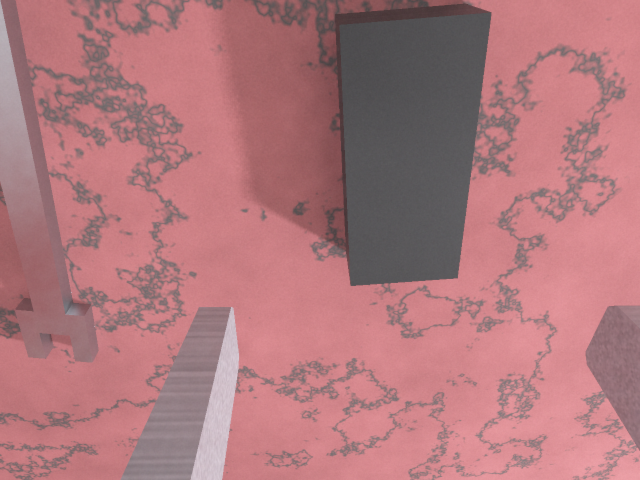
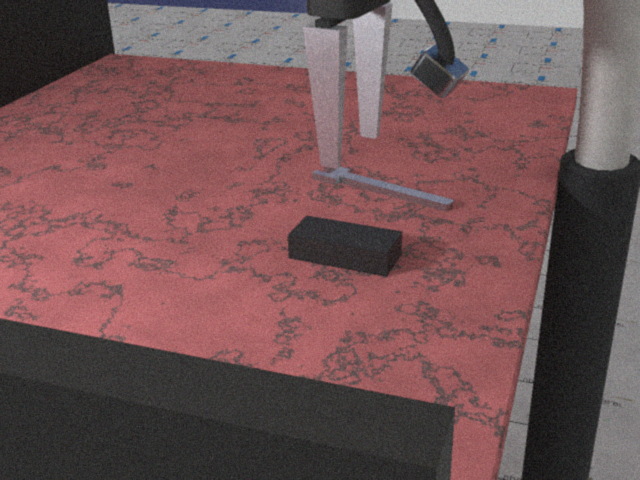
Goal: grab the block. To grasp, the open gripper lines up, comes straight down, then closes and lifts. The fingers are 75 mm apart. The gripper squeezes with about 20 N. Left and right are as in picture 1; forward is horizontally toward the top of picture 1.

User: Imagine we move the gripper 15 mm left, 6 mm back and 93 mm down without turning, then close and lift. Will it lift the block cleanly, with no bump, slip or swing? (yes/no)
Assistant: no

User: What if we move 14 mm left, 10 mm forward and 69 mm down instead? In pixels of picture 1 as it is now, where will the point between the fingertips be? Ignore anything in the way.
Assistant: [335, 155]

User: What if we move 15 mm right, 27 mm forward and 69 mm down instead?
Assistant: [430, 101]

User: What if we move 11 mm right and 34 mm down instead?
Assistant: [431, 239]

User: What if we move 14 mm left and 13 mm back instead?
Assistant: [347, 374]
